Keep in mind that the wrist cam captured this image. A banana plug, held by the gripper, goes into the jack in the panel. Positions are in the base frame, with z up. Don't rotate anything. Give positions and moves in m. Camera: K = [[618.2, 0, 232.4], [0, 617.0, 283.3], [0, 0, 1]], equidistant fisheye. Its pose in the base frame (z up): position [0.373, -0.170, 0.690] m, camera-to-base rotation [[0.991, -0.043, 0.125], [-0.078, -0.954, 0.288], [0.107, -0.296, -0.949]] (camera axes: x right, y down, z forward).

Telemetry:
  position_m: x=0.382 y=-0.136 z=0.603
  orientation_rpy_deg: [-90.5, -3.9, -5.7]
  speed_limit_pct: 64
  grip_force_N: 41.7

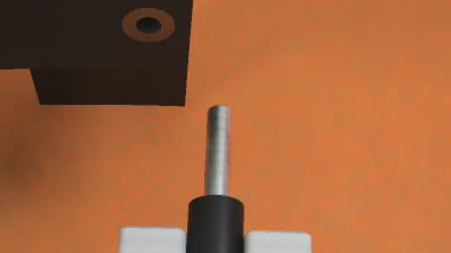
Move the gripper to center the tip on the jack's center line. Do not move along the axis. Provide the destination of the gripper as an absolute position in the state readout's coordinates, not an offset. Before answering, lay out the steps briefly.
Now at x=0.382 y=-0.136 z=0.603
Move by x=-0.013 y=0.001 z=0.002
x: 0.382 - 0.013 = 0.369
y: -0.136 + 0.001 = -0.135
z: 0.603 + 0.002 = 0.605
=> x=0.369 y=-0.135 z=0.605
